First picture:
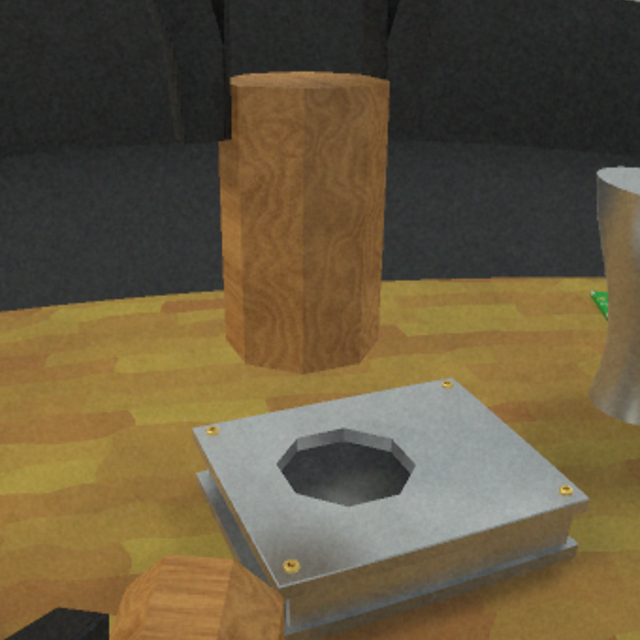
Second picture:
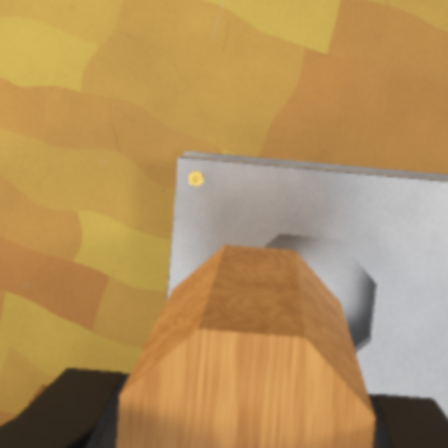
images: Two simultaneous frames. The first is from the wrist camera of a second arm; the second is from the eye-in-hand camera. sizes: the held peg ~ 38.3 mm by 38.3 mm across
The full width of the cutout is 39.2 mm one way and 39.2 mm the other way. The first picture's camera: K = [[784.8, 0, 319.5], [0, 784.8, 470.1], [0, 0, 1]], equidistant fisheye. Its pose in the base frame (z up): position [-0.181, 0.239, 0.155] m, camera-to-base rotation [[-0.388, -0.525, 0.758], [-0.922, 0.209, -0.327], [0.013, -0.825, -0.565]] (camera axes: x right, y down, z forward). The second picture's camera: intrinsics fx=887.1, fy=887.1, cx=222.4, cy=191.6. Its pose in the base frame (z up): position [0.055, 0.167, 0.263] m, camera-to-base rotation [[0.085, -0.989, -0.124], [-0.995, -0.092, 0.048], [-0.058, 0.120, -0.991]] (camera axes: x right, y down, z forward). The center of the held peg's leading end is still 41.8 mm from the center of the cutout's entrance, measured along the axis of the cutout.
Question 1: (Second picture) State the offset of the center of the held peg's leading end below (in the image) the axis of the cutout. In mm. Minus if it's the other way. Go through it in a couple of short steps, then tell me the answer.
Tip at [253, 329], cutout at [302, 306]
Gap along the axis ≈ 41.8 mm
Pushed straight in, it lands at [257, 288]
Its miss has a component of 17.6 px up in the image
Scale that way ≈ 3.55 px/mm
Offset = 17.6 / 3.55 = 5.0 mm
So: -5.0
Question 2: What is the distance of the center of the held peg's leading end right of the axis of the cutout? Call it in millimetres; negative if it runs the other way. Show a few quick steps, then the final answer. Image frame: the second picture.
Tip at [253, 329], cutout at [302, 306]
Gap along the axis ≈ 41.8 mm
Pushed straight in, it lands at [257, 288]
Its miss has a component of 45.3 px left
Scale that way ≈ 3.64 px/mm
Offset = 45.3 / 3.64 = 12.4 mm
So: -12.4
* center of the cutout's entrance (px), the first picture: [346, 464]
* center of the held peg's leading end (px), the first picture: [302, 339]
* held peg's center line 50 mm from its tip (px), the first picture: [302, 158]
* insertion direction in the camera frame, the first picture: [-0.01, 0.83, 0.56]
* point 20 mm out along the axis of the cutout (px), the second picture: [305, 325]
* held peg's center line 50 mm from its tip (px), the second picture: [246, 408]
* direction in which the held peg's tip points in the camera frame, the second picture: [0.06, -0.12, 0.99]
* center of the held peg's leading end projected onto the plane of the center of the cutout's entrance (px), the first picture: [301, 466]
